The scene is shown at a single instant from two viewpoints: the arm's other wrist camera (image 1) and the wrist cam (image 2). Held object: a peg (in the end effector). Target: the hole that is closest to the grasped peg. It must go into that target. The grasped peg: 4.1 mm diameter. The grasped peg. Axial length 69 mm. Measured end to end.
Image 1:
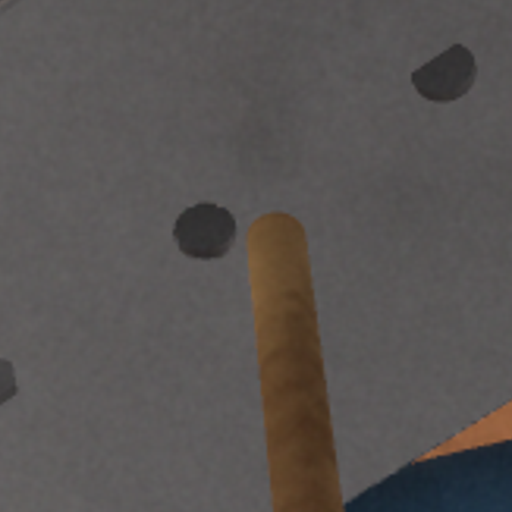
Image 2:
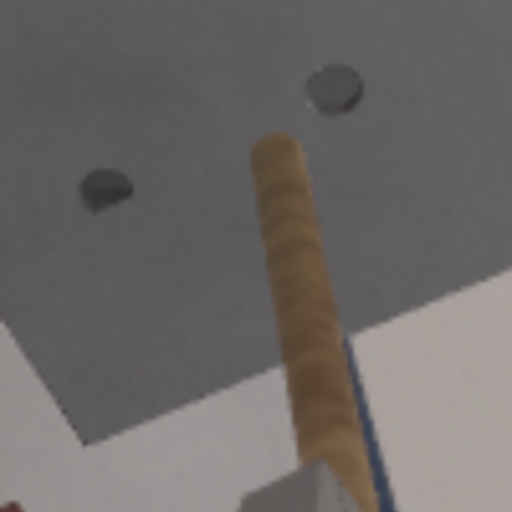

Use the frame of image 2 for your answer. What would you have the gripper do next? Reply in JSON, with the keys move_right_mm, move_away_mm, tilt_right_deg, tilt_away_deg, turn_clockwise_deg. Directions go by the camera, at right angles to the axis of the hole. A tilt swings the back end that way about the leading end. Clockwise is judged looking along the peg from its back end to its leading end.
{"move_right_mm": 5.1, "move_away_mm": -1.3, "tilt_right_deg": -2, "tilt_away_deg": 4, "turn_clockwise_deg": 0}
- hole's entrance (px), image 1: [206, 232]
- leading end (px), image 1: [276, 238]
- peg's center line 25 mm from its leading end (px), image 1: [301, 453]
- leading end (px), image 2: [276, 157]
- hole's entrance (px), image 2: [333, 90]
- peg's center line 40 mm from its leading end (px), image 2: [328, 436]
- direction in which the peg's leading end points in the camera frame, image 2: [-0.02, -0.45, 0.89]
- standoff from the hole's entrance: 6.8 mm
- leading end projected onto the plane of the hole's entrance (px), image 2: [271, 114]
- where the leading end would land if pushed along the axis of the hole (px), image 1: [269, 194]
